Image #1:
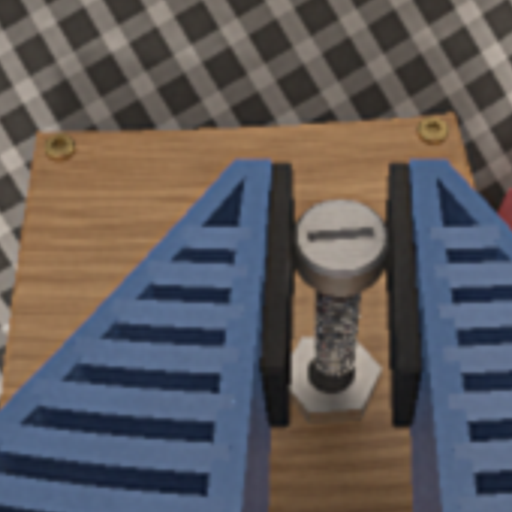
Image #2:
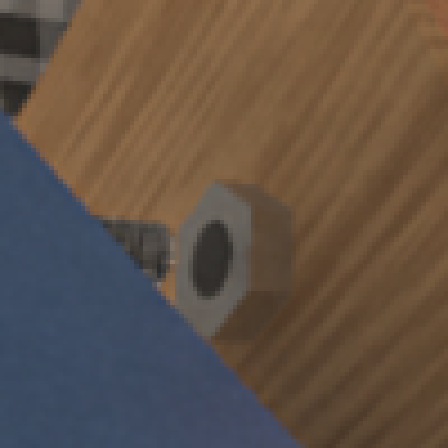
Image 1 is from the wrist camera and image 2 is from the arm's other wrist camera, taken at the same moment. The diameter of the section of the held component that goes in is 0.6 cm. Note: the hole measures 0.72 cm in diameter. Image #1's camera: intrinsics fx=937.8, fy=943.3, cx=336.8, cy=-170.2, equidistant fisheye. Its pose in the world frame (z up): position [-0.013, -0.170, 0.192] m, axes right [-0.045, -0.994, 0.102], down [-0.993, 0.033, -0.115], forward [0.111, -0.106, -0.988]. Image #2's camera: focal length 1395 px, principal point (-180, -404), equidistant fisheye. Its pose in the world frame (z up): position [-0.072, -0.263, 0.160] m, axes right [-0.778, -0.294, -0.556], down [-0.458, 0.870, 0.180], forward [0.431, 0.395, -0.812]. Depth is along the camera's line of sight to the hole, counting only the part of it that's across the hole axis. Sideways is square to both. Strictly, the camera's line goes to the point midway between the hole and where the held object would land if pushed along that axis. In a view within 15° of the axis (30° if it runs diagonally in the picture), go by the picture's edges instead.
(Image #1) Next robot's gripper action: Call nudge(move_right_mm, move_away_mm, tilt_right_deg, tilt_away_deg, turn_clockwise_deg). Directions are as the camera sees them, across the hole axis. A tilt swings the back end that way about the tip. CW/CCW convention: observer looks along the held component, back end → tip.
nudge(-0.4, 0.4, 0, 0, 0)
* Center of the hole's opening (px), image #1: (331, 372)
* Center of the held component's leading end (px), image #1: (334, 358)
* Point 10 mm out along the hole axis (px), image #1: (332, 341)
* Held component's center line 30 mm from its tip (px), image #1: (340, 243)
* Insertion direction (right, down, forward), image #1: [-0.03, 0.86, 0.51]
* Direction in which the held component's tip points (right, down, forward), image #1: [-0.03, 0.86, 0.51]
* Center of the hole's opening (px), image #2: (211, 259)
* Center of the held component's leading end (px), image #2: (159, 255)
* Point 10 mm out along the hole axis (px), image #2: (109, 249)
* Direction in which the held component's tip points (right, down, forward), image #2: [0.96, 0.26, 0.14]
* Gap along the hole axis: 0.5 cm
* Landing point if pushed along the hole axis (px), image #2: (213, 261)
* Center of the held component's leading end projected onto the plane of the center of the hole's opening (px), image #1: (333, 375)
